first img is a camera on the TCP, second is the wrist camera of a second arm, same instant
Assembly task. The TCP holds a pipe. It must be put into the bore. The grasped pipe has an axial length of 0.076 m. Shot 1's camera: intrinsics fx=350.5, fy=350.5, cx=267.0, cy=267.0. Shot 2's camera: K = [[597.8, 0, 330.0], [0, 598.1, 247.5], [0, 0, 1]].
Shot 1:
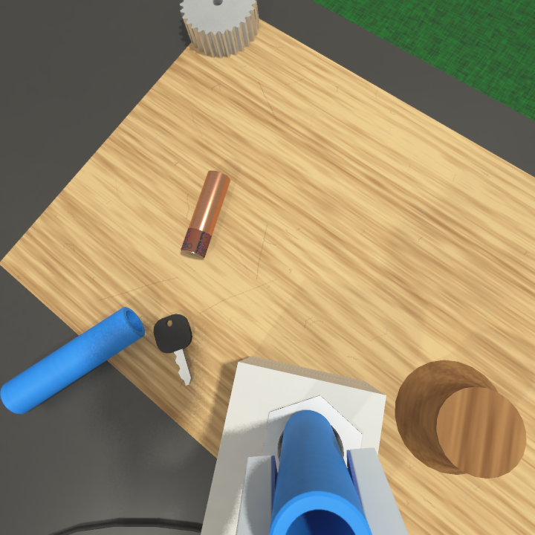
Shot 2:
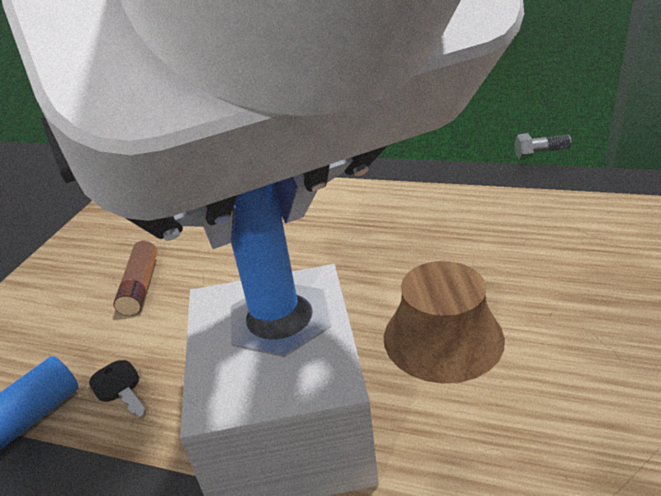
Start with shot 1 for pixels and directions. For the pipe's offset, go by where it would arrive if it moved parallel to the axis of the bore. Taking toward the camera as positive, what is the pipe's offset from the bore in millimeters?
6.0 mm
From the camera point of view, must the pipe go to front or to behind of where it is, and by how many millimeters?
To behind, 6.0 mm
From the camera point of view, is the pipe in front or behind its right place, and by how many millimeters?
In front, 6.0 mm
